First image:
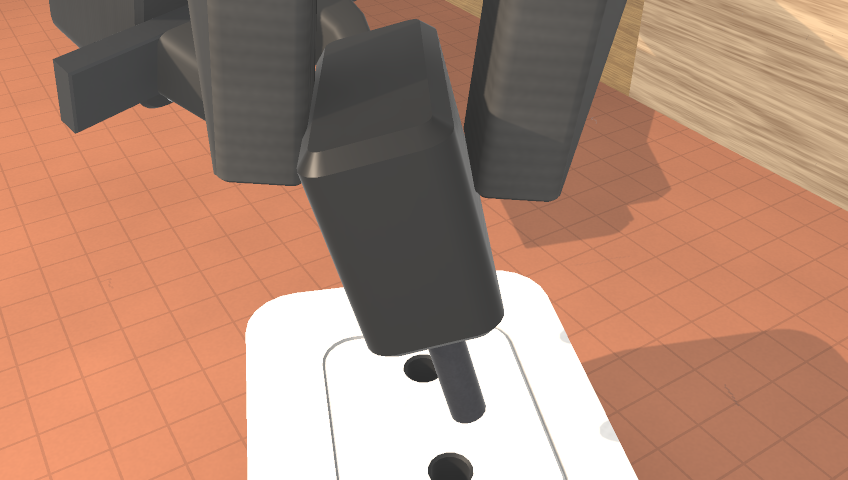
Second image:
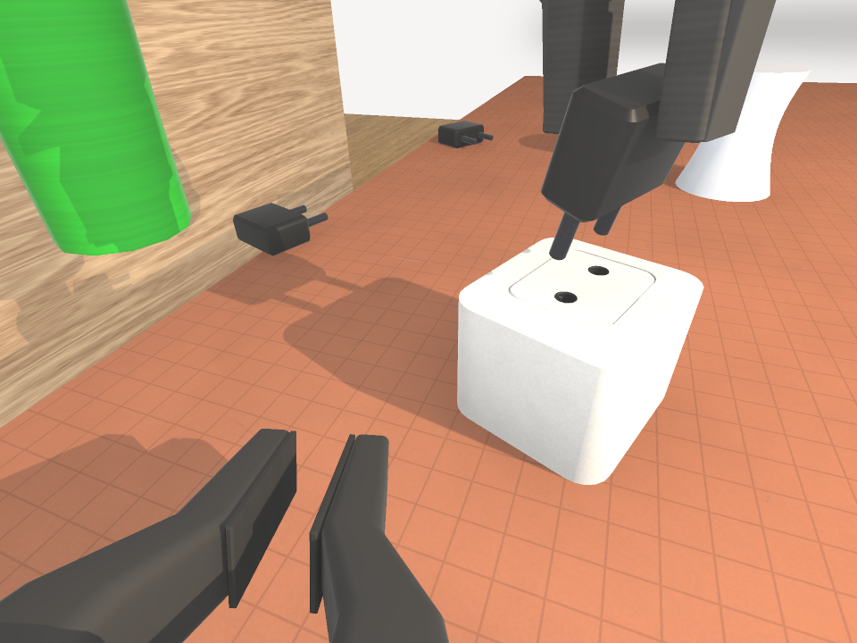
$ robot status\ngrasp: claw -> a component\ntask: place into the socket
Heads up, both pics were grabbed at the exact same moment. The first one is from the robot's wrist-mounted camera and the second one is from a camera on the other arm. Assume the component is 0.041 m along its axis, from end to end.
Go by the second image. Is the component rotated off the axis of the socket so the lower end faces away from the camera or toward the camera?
away
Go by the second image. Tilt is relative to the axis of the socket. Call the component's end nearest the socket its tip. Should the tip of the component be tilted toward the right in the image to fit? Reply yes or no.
yes
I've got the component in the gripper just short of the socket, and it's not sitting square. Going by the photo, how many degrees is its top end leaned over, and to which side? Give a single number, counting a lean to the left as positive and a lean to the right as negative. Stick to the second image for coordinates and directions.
-11°
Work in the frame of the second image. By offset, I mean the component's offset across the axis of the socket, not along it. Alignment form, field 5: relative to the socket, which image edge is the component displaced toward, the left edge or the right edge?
Left edge
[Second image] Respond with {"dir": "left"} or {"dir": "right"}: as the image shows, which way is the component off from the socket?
{"dir": "left"}
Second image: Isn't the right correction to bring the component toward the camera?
Yes
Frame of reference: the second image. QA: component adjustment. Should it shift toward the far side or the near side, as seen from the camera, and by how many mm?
Near side, 1.9 mm
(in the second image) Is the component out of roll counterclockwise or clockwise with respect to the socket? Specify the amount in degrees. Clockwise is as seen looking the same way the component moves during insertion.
clockwise, 8 degrees
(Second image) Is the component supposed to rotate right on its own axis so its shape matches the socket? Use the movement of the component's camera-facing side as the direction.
yes
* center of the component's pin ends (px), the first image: (462, 360)
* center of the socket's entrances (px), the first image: (436, 415)
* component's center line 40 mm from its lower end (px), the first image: (373, 83)
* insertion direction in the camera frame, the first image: [0.00, 0.81, 0.58]
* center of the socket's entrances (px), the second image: (582, 283)
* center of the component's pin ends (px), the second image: (579, 243)
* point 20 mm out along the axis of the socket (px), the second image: (596, 214)
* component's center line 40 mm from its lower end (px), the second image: (647, 88)
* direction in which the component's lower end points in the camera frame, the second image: [-0.10, 0.66, 0.74]
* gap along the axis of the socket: 10.7 mm
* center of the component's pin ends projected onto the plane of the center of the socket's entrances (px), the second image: (573, 278)
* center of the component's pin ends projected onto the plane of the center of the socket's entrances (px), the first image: (460, 416)
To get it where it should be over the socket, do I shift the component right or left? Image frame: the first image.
left
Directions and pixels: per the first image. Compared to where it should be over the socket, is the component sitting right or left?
right
